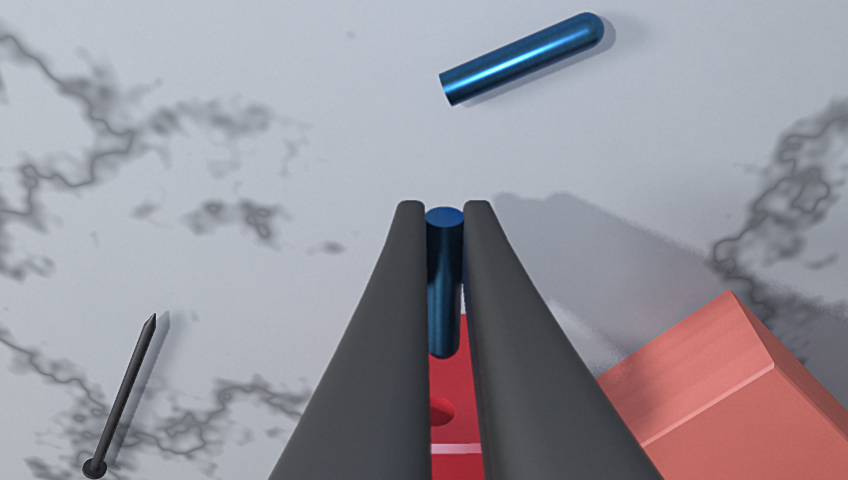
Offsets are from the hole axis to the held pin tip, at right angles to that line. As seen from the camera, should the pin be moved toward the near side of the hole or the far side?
near

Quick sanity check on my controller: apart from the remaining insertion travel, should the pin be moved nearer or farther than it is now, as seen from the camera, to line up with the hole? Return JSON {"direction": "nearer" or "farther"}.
{"direction": "nearer"}

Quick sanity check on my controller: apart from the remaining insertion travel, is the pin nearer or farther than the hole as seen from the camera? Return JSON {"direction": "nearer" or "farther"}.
{"direction": "farther"}

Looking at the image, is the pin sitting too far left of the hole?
No
